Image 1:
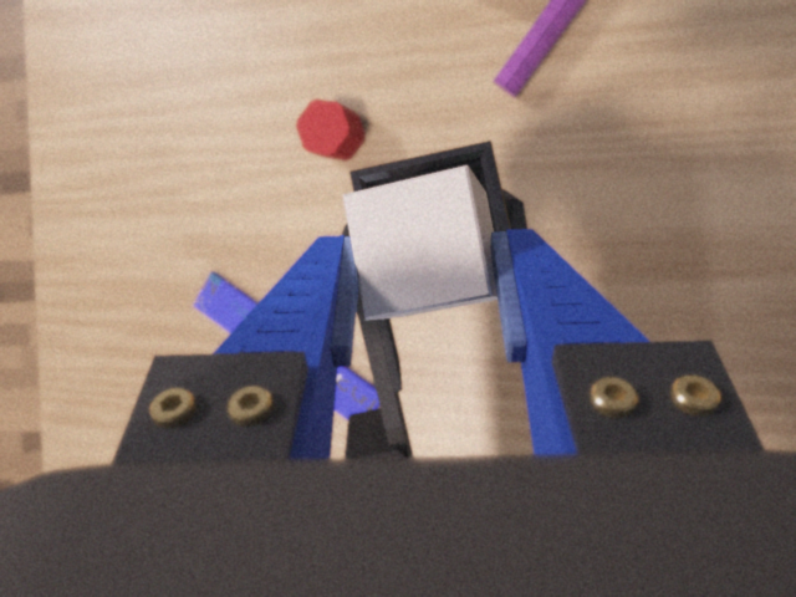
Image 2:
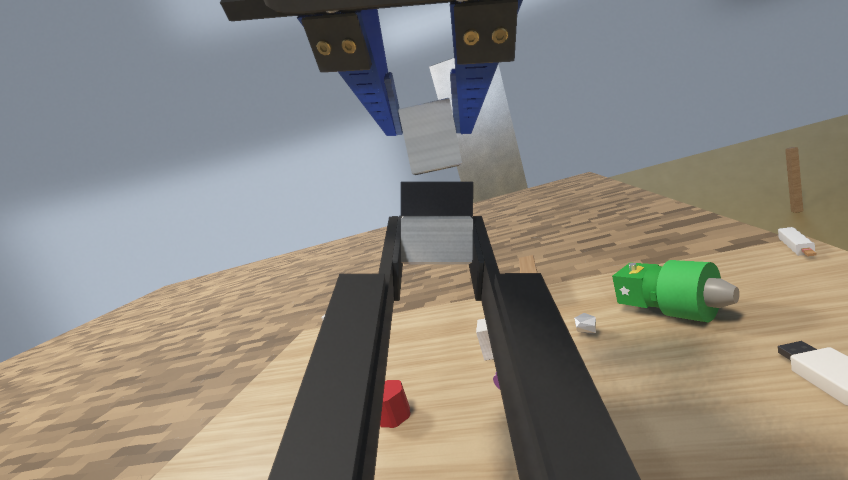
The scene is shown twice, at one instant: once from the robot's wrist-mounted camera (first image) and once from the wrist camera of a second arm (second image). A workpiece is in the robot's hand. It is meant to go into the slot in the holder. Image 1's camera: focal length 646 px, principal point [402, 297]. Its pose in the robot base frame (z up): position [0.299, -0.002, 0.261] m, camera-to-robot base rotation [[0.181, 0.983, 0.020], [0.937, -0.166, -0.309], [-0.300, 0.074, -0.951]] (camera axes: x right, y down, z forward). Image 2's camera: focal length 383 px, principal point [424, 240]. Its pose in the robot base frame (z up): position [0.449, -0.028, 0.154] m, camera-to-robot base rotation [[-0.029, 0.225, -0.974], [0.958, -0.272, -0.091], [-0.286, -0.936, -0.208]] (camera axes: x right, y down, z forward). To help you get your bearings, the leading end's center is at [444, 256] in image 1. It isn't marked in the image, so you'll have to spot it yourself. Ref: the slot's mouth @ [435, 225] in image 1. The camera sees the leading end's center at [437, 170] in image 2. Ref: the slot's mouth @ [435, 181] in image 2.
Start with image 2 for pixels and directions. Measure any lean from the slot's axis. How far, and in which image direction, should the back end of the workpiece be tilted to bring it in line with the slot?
12° to the right

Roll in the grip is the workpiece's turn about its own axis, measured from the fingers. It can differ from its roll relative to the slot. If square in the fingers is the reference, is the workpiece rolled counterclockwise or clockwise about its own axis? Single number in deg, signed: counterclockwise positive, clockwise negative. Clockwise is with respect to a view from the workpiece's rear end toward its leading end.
9

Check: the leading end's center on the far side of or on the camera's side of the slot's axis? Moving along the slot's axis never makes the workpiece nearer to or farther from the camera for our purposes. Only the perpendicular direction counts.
Camera's side

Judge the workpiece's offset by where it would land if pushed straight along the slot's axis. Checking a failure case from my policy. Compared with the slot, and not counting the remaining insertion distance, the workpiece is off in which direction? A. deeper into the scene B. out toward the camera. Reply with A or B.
B

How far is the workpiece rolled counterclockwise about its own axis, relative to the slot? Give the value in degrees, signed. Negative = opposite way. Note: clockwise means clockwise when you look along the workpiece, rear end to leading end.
-2

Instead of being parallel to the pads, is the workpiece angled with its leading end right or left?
Right
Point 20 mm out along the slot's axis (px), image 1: [436, 203]
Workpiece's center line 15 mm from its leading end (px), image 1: [427, 249]
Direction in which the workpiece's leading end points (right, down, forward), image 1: [0.24, 0.01, 0.97]
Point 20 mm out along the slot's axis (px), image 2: [435, 131]
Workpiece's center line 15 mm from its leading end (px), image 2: [429, 131]
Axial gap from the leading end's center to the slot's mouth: 4.4 mm
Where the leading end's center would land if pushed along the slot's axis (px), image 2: [436, 181]
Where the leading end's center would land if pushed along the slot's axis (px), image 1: [443, 258]
